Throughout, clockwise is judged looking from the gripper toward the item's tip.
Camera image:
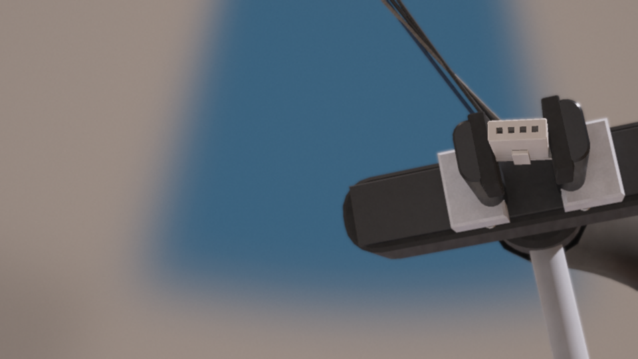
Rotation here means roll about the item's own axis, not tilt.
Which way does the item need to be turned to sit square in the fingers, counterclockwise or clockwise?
Clockwise
